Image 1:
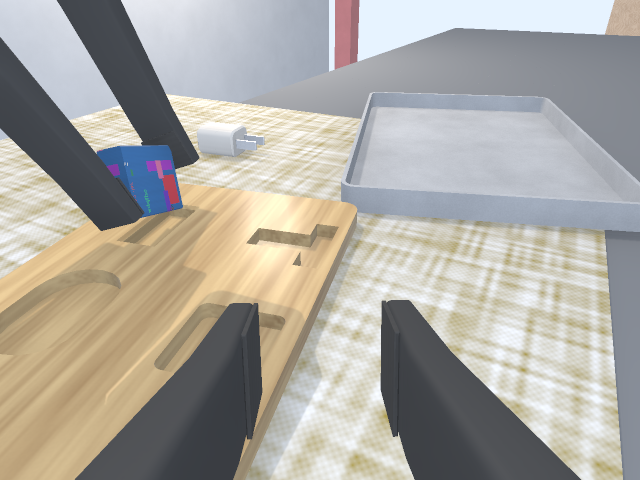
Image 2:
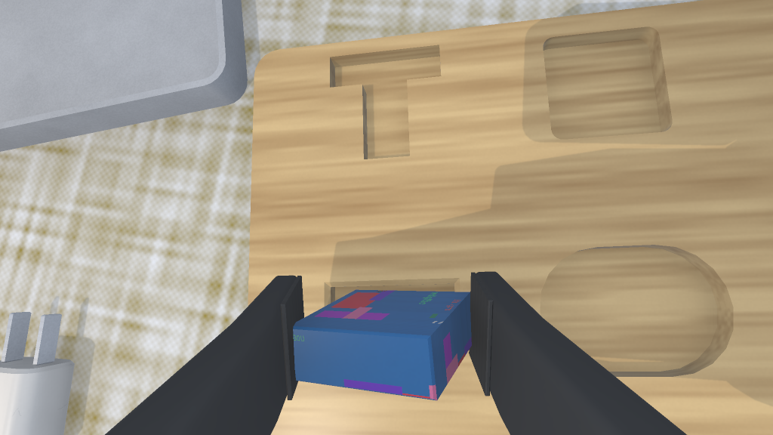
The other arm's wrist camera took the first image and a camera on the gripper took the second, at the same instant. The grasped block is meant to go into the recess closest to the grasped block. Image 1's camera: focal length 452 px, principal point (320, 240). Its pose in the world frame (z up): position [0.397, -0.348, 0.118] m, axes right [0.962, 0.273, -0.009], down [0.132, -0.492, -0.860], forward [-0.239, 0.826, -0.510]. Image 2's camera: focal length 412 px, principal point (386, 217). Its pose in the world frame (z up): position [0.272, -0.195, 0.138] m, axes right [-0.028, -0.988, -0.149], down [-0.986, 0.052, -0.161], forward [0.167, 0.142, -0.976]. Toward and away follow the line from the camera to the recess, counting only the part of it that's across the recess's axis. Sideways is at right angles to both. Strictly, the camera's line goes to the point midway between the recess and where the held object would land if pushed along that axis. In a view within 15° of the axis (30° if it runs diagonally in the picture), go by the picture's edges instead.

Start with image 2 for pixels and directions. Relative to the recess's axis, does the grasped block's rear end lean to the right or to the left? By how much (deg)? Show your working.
Leading end at (412, 313)
30 mm back along its center line: (361, 356)
If it were straight, that would be at (399, 322)
The difference has a component of 40.4 px to the left
At about 4.53 px/mm, that's 40.4 / 4.53 = 8.9 mm
Its rear end leans asin(8.9 / 30) = 17° that way, so its leading end points to the right
So: Left, 17 degrees
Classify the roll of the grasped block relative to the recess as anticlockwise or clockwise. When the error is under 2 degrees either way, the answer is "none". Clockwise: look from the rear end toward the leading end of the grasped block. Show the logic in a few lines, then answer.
Across its leading end, its midline runs from (410, 292) to (414, 334)
Matched to the recess, that would run from (410, 292) to (414, 334)
So it's rolled about 0°
So: none
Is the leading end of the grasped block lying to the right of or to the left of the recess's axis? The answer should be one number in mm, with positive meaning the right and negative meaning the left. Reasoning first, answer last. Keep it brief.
Leading end at (412, 313), recess at (391, 314)
Gap along the axis ≈ 8.1 mm
Pushed straight in, it lands at (414, 311)
Its miss has a component of 23.3 px to the right
Scale that way ≈ 3.25 px/mm
Offset = 23.3 / 3.25 = 7.2 mm
So: 7.2
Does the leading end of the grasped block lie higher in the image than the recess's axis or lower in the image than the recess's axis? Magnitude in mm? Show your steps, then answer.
Leading end at (412, 313), recess at (391, 314)
Gap along the axis ≈ 8.1 mm
Pushed straight in, it lands at (414, 311)
Its miss has a component of 3.1 px toward the top of the picture
Scale that way ≈ 3.35 px/mm
Offset = 3.1 / 3.35 = 0.9 mm
So: Higher, 0.9 mm
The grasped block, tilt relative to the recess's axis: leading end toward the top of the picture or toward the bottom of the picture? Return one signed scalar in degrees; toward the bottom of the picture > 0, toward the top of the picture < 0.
-15
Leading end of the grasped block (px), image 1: (150, 214)
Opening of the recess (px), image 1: (160, 222)
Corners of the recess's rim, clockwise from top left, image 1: (121, 239), (167, 204), (195, 207), (153, 244)
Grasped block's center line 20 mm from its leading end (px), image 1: (141, 173)
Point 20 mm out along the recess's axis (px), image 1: (153, 186)
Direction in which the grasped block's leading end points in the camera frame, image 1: [0.16, 0.97, 0.16]
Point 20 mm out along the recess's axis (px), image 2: (380, 319)
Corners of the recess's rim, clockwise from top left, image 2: (329, 287), (454, 283), (457, 343), (329, 344)
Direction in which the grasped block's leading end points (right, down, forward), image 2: [0.43, -0.11, 0.90]
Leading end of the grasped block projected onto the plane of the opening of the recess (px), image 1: (153, 229)
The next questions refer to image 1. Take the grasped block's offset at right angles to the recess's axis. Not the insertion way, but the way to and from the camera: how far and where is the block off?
6.1 mm too close to the camera
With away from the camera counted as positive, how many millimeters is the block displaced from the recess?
-6.1 mm
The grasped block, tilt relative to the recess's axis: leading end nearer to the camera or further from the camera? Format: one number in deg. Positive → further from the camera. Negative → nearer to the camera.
-23
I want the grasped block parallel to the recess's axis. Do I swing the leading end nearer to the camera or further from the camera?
Further
